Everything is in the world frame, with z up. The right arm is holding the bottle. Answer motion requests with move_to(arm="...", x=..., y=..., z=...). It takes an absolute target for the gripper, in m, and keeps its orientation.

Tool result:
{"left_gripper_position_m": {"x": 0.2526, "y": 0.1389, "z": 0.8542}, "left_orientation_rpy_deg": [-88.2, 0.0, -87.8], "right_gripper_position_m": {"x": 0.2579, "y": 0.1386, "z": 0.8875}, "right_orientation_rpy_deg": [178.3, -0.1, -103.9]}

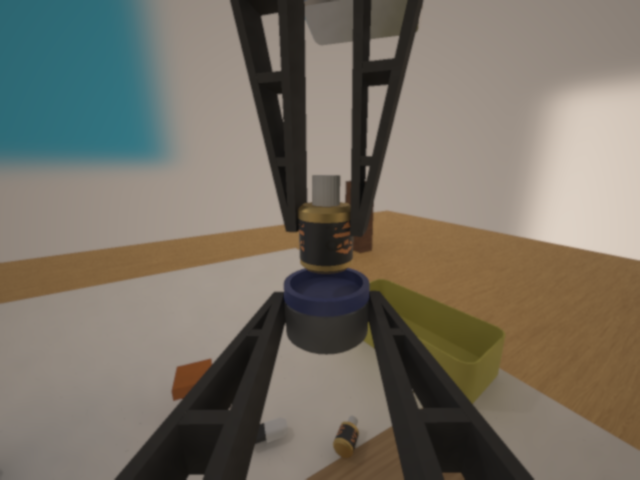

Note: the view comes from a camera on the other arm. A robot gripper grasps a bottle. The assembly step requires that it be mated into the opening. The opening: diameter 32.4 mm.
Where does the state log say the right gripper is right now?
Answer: {"x": 0.2579, "y": 0.1386, "z": 0.8875}

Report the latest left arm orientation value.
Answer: [-88.2, 0.0, -87.8]
